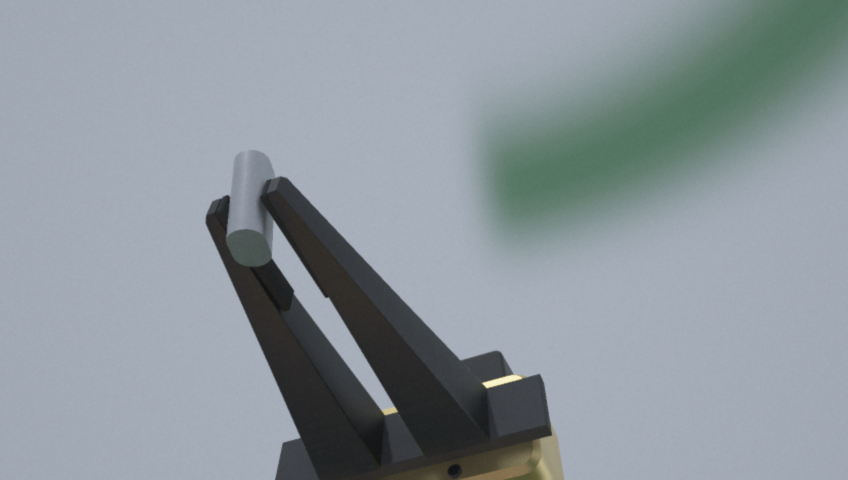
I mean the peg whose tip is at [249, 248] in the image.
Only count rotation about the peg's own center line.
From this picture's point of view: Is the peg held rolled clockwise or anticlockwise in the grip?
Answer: clockwise
